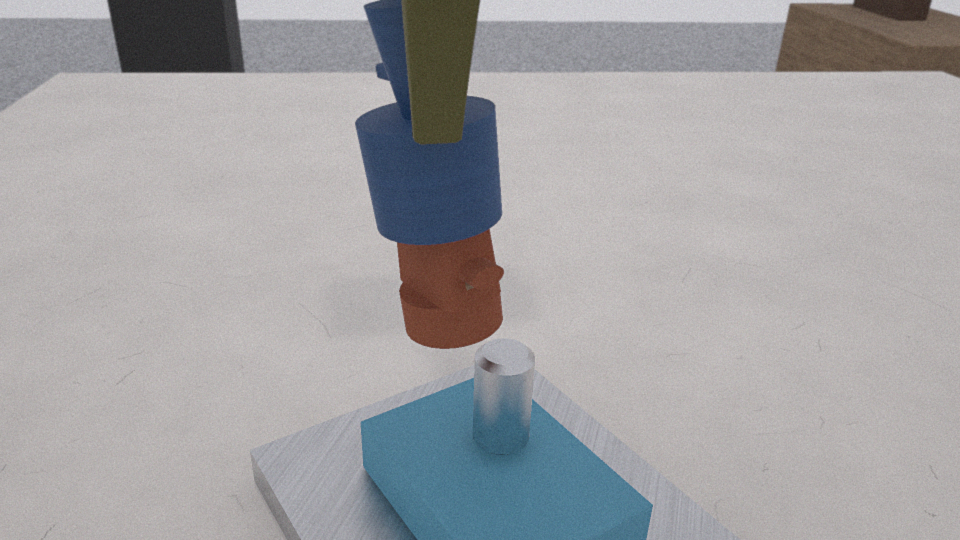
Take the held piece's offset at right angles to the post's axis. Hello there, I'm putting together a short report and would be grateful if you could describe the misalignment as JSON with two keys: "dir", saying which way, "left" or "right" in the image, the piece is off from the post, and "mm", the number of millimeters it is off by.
{"dir": "left", "mm": 14}
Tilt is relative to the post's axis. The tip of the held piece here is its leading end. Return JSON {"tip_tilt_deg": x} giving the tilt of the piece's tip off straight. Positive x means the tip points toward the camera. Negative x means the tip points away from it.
{"tip_tilt_deg": 2}
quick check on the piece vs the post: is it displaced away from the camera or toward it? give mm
toward the camera, 2 mm
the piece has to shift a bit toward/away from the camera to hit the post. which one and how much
away, 2 mm
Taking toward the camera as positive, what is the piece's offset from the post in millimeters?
2 mm
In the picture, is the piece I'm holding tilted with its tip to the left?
No
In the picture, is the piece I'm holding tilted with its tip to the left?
No
